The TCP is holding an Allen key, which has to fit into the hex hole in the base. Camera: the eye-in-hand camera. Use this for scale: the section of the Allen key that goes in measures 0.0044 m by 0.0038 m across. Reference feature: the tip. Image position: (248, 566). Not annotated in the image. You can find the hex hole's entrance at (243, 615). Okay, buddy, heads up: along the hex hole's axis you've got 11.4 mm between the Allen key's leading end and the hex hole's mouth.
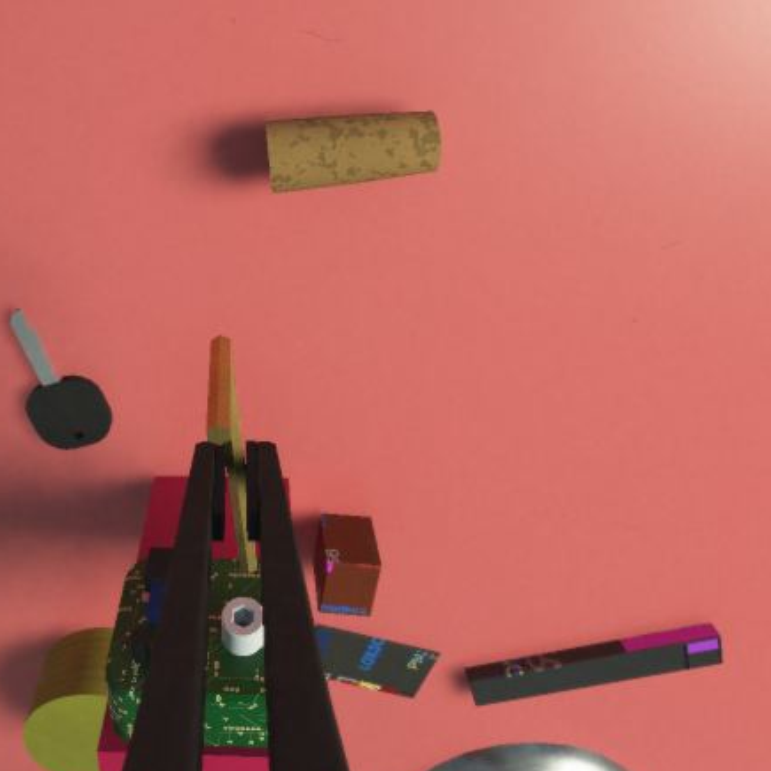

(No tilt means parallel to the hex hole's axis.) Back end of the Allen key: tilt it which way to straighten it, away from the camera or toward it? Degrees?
Away from the camera, 5°

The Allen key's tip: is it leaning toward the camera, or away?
away

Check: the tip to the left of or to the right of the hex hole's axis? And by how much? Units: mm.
Right, 1.3 mm

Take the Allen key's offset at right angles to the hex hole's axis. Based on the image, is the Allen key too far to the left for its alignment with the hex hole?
No

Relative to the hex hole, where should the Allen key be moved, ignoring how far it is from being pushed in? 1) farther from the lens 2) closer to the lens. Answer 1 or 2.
2

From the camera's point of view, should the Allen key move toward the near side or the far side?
Toward the near side.

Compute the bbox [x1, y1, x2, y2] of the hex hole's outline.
[233, 606, 252, 625]

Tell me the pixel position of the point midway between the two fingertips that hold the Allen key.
(235, 453)

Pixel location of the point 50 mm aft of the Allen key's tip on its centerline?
(227, 402)

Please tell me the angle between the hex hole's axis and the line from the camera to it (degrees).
37°

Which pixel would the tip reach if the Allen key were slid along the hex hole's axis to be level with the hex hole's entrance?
(248, 600)
